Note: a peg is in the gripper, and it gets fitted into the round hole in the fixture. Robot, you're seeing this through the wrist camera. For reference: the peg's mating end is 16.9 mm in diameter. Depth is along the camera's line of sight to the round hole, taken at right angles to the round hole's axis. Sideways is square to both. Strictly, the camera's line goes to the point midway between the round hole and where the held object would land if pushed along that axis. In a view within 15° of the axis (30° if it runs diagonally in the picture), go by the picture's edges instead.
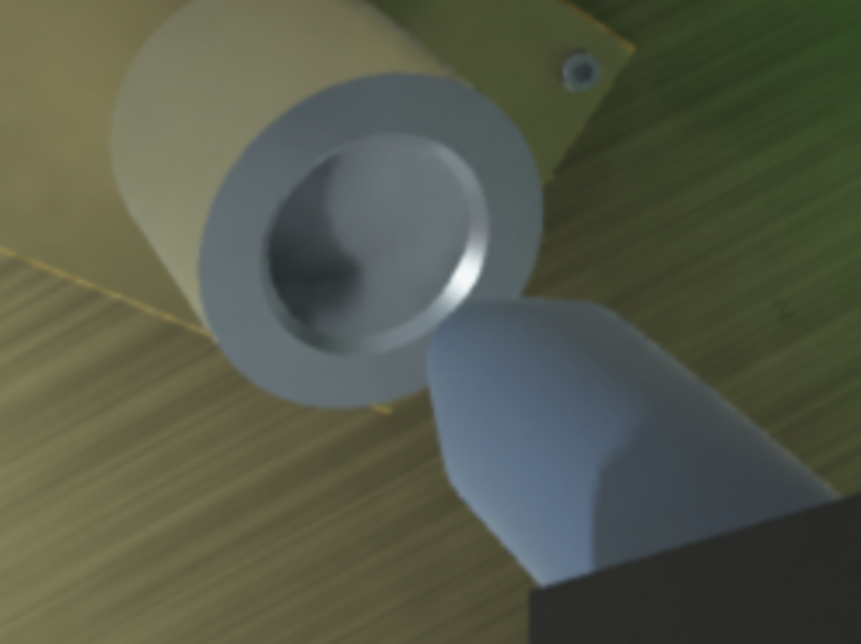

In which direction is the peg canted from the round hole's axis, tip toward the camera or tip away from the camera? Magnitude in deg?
4° away
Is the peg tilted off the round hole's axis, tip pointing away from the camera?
Yes
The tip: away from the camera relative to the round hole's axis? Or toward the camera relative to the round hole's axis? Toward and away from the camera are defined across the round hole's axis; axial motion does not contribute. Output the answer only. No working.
Toward
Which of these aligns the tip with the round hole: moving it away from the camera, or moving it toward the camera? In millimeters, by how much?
4.3 mm away
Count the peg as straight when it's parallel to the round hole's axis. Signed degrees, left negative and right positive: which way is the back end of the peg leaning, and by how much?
+5°
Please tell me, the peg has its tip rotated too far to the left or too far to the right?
Too far to the left.
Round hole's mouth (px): (377, 248)
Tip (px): (482, 353)
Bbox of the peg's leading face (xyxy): [426, 295, 536, 410]
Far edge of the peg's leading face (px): (514, 391)
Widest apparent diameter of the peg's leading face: 124 px
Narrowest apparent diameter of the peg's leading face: 100 px
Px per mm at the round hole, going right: 11.4
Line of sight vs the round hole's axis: 36°
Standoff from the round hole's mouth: 24.1 mm
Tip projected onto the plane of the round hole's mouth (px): (356, 210)
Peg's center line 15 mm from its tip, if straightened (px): (578, 468)
